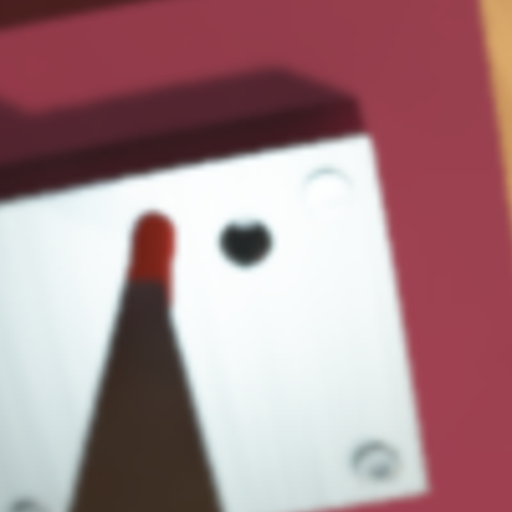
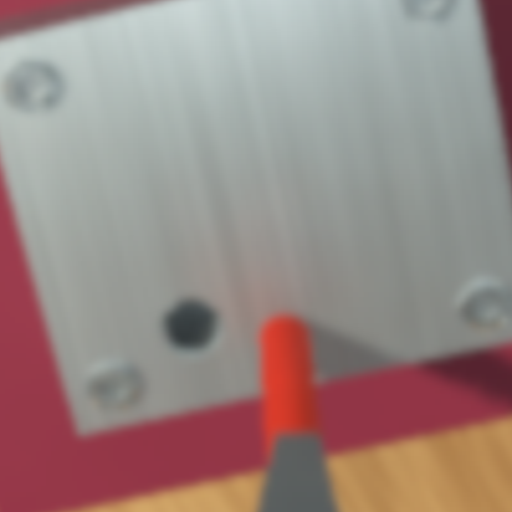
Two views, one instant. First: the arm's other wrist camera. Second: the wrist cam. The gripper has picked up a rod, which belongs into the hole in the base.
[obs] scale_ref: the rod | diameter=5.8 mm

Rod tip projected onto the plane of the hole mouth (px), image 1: (154, 230)
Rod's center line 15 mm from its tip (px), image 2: (290, 396)
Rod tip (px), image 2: (284, 337)
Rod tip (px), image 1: (154, 232)
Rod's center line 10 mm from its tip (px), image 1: (151, 260)
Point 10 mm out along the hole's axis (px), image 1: (246, 277)
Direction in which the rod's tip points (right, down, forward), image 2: [-0.04, -0.50, 0.86]
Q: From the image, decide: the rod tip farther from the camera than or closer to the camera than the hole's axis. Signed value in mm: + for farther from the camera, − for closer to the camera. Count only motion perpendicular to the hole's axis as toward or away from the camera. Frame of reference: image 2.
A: 1.6
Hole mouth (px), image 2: (191, 327)
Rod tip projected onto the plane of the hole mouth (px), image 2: (284, 336)
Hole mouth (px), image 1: (245, 242)
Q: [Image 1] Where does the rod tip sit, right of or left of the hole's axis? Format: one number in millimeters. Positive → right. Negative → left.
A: -10.7
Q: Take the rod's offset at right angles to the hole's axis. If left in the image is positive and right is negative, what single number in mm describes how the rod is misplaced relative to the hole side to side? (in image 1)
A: +10.7 mm
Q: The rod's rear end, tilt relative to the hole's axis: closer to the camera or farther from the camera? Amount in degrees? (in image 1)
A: 4° closer
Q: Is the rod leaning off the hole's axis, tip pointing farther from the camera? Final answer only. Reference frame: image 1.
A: Yes
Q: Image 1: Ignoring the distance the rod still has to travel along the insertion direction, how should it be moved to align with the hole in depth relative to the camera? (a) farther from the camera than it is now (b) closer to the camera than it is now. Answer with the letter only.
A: a
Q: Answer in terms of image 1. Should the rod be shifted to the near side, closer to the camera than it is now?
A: No
